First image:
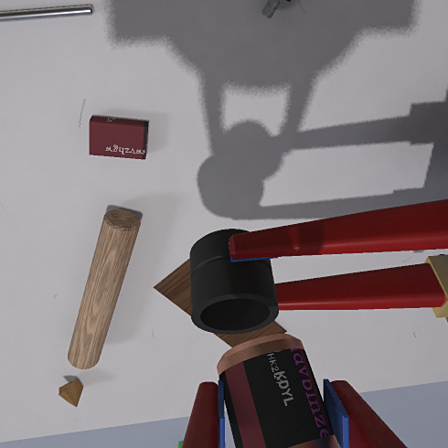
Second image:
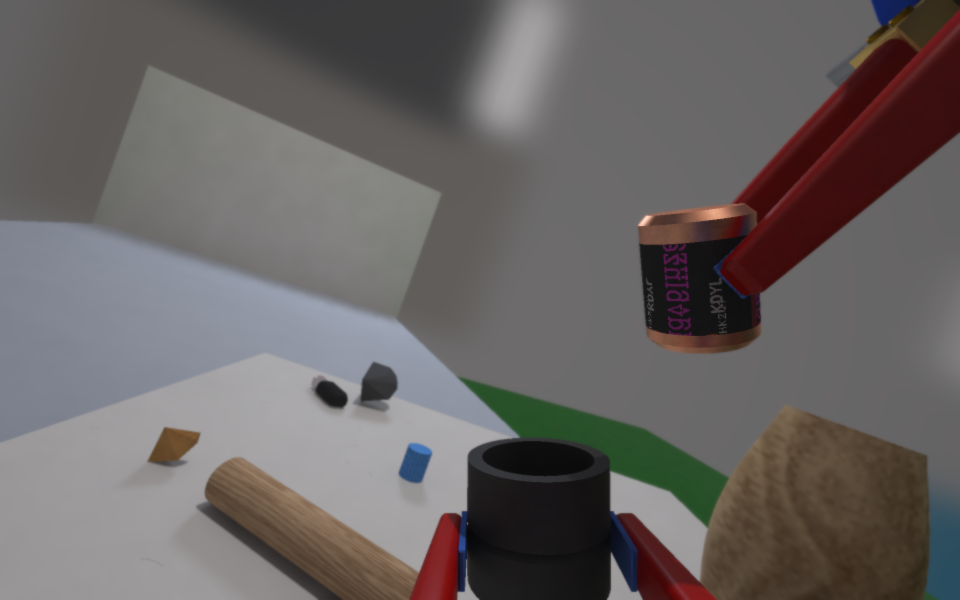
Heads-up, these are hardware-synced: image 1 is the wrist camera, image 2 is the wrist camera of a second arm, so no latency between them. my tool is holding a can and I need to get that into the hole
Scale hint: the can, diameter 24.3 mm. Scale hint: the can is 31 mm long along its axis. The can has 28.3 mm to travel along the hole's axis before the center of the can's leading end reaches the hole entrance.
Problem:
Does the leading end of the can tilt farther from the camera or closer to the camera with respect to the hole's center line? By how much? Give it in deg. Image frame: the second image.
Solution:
Farther, 12 degrees
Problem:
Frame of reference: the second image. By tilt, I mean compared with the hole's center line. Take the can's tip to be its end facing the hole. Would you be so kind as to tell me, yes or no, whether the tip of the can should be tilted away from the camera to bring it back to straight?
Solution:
No
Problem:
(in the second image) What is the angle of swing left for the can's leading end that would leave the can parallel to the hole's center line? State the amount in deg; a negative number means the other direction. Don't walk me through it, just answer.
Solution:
+4
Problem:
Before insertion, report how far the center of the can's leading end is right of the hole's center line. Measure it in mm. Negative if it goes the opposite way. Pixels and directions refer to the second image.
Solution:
+37.9
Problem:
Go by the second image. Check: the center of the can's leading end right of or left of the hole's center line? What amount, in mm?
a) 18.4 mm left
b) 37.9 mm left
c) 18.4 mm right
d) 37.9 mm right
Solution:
d
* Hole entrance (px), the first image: x=235, y=315
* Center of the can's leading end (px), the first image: x=257, y=347
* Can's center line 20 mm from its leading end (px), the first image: x=281, y=429
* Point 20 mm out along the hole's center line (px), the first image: x=240, y=369
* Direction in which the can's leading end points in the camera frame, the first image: [-0.24, -0.78, 0.58]
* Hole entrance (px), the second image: x=537, y=456
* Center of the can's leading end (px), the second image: x=701, y=340
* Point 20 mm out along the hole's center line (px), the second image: x=537, y=373
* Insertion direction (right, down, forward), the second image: [0.00, 1.00, -0.03]
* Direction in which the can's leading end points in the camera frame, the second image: [0.13, 0.98, 0.16]
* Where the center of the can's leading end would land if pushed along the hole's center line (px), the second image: x=703, y=461
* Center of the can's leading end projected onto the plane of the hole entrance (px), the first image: x=246, y=260
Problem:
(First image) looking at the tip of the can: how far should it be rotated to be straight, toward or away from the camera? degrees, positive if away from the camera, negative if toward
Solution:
+8°
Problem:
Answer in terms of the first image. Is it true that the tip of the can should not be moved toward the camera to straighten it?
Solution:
Yes
